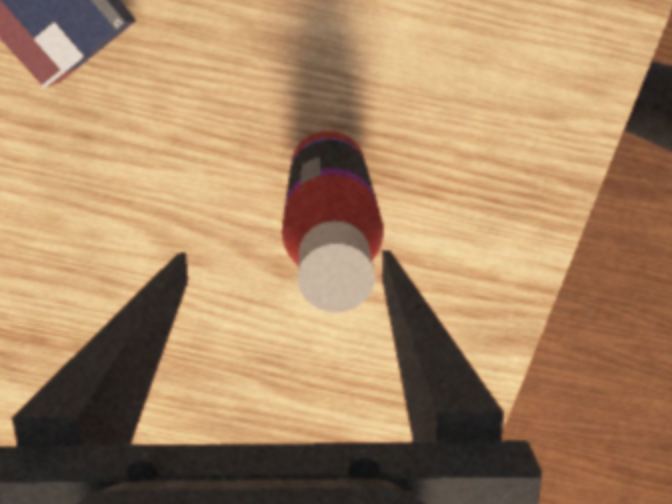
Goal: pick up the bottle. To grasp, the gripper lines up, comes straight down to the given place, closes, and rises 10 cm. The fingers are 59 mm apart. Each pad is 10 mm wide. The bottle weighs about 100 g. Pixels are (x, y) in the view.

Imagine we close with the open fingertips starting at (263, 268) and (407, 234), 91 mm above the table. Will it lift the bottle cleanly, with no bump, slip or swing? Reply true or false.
true
